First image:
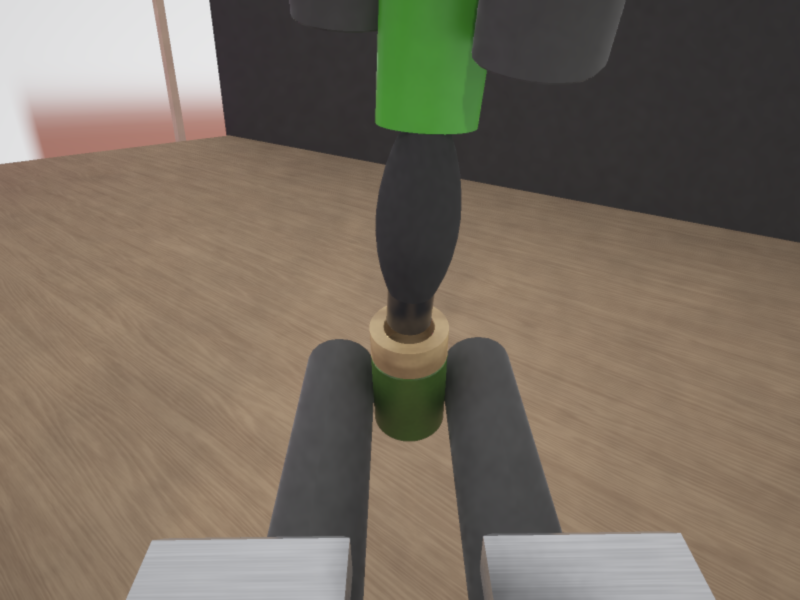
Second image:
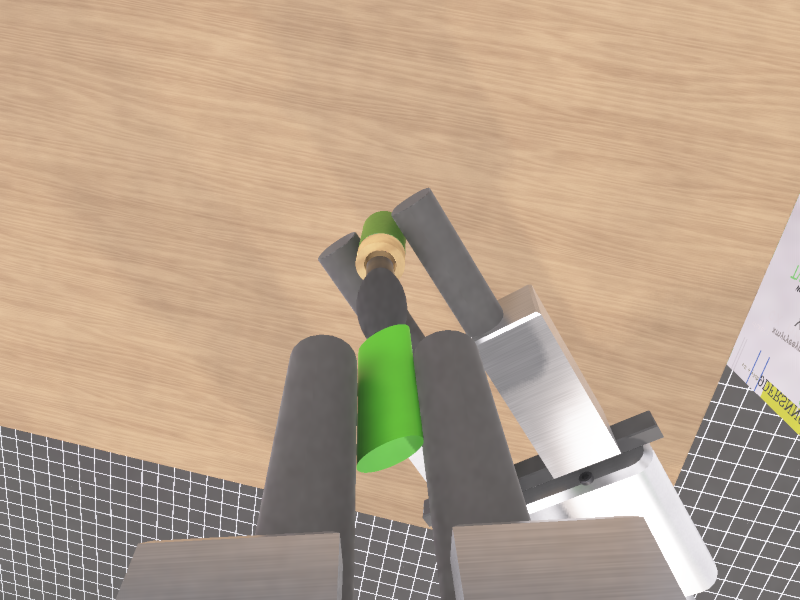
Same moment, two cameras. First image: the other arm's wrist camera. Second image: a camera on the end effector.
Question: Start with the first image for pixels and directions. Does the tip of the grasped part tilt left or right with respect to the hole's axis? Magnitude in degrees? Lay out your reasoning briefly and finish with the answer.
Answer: Tip at x=408, y=320
30 mm back along its center line: x=423, y=160
If it were straight, that would be at x=408, y=155
The difference has a component of 14.7 px right
At about 7.31 px/mm, that's 14.7 / 7.31 = 2.0 mm
Its back end leans asin(2.0 / 30) = 4° that way, so its tip points left
Final answer: 4° left
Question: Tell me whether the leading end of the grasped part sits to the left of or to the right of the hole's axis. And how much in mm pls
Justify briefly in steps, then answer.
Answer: Tip at x=408, y=320, hole at x=409, y=326
Gap along the axis ≈ 1.5 mm
Pushed straight in, it lands at x=408, y=326
Its miss has a component of 0.6 px left
Scale that way ≈ 5.72 px/mm
Offset = 0.6 / 5.72 = 0.1 mm
Final answer: 0.1 mm left
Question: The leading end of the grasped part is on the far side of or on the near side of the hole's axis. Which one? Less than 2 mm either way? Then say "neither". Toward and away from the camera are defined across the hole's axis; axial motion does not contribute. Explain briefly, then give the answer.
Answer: The first image: tip at x=408, y=320, hole at x=409, y=326
The second image: tip at x=379, y=267, hole at x=380, y=264
Let g be the gap along the axis, d the offset away from the first image's camera, and s the offset to the right in the first image
s ≈ -0.1 mm
In the first image it looks 1.0 mm out along the axis: 0.75 g + 0.66 d = 1.0
In the second image it looks 0.8 mm out along the axis: 0.46 g - 0.69 d - 0.56 s = 0.8
Solving: g = 1.4 mm, d = -0.1 mm
Final answer: neither
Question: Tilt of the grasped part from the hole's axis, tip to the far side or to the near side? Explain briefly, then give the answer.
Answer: Tip at x=408, y=320
30 mm back along its center line: x=423, y=160
If it were straight, that would be at x=408, y=155
The difference has a component of 4.6 px to the near side
At about 3.07 px/mm, that's 4.6 / 3.07 = 1.5 mm
Its back end leans asin(1.5 / 30) = 3° that way, so its tip points to the far side
Final answer: far side
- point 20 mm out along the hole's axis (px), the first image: x=409, y=227
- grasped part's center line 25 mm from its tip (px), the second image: x=382, y=316
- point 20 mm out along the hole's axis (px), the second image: x=375, y=301
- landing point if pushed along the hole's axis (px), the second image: x=380, y=265
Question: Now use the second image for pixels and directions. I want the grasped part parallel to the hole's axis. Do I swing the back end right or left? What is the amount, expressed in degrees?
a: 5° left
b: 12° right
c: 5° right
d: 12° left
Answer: a
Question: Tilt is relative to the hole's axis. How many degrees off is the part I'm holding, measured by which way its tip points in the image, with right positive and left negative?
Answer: -5°
